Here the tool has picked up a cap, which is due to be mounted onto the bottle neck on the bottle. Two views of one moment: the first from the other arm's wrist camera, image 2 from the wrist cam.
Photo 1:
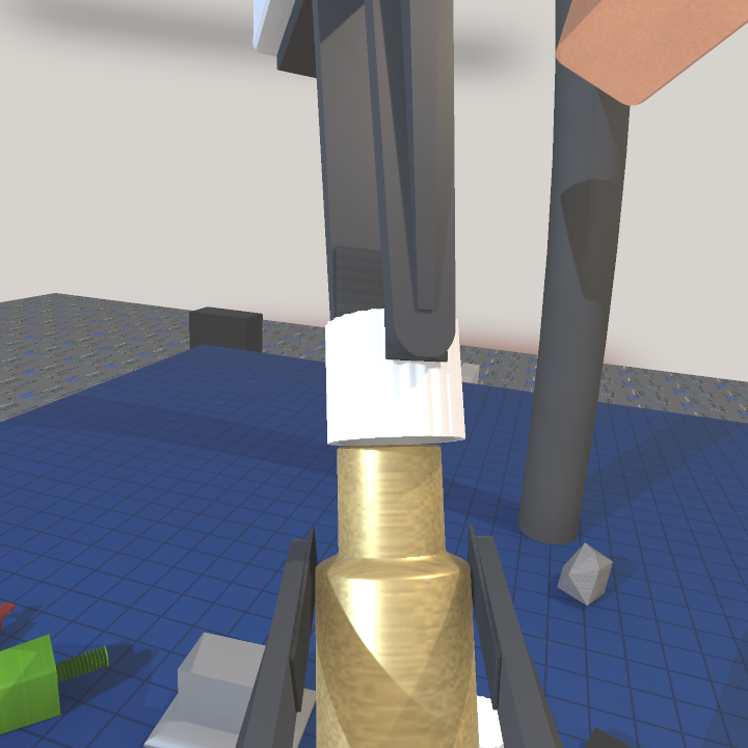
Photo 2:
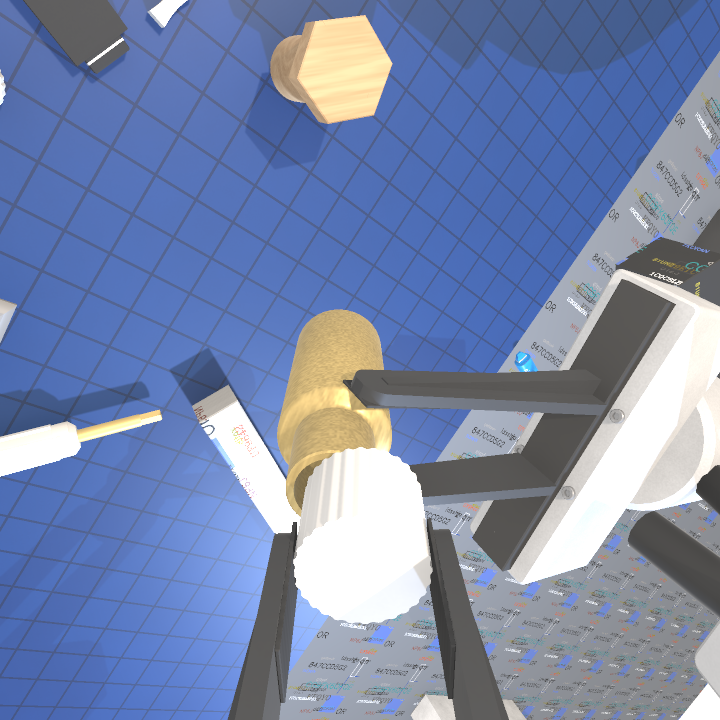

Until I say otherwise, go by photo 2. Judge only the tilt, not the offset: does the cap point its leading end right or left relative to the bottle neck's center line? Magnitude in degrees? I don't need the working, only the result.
Right, 1.5°
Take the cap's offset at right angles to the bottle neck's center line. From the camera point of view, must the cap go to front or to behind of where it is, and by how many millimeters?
To front, 1.1 mm
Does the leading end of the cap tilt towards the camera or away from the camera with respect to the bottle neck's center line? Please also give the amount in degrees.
Towards, 0.1°
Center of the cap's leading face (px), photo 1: [396, 441]
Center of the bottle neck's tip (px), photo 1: [388, 446]
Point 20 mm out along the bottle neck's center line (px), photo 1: [385, 348]
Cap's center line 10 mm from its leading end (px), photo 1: [394, 389]
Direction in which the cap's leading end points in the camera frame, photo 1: [0.03, 0.98, -0.19]
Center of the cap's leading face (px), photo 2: [363, 497]
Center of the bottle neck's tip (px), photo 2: [331, 491]
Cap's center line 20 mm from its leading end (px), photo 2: [362, 562]
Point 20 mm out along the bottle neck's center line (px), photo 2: [328, 555]
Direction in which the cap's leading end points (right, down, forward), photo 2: [0.02, -0.38, 0.93]
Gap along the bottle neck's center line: 0.7 mm
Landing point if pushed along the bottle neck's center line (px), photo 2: [363, 495]
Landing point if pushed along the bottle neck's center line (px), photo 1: [396, 445]
